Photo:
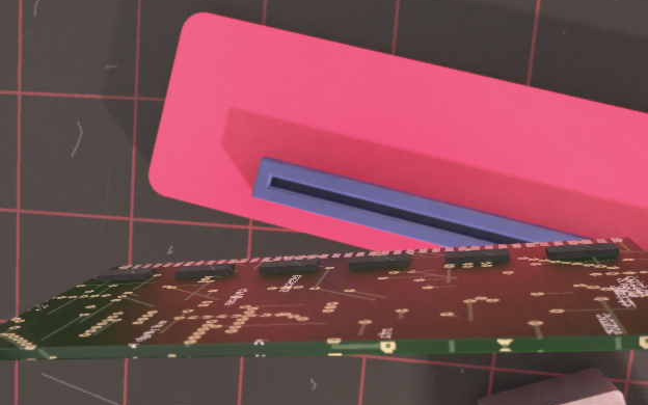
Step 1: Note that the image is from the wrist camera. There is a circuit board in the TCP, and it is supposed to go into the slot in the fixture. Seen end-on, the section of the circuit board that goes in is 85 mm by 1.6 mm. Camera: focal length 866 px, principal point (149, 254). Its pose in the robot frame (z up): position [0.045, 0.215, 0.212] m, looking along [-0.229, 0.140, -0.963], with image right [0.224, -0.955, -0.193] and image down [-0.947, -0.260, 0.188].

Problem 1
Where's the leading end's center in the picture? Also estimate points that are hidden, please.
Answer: (347, 257)

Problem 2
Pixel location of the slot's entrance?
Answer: (468, 231)

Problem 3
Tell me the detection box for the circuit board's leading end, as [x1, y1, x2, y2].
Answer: [126, 238, 614, 273]

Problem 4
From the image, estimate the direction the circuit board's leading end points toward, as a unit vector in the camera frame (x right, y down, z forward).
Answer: [0.33, -0.17, 0.93]

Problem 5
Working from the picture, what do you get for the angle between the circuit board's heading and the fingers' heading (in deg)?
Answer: 43°

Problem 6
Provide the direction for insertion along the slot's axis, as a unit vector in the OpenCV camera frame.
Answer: [0.19, -0.19, 0.96]

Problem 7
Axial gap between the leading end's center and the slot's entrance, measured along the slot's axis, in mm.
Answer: Hard to tell from nearly end-on: roughly 30 to 50 mm. A look from the side would help.

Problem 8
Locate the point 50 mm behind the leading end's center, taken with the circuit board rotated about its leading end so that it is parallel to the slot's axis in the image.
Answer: (359, 340)

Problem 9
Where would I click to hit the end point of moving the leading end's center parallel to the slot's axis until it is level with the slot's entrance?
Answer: (342, 221)

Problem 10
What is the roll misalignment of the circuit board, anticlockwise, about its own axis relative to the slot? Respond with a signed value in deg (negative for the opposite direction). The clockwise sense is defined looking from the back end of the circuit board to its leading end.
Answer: 20

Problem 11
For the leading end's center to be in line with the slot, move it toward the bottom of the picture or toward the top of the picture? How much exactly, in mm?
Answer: down, 1.5 mm

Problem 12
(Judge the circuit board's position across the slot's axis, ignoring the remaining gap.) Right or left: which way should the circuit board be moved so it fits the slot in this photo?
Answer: right

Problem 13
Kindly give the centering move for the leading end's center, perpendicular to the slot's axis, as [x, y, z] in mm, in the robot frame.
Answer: [4.6, -25.8, 0.0]

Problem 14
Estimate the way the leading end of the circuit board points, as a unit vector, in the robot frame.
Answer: [0.03, -0.14, -0.99]

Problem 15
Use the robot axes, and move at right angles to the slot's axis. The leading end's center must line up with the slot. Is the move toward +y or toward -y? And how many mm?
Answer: -y, 25.8 mm

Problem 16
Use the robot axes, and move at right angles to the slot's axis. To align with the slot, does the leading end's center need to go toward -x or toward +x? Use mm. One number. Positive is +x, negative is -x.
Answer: 4.6

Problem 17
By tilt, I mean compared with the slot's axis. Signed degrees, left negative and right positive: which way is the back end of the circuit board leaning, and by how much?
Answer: -8°
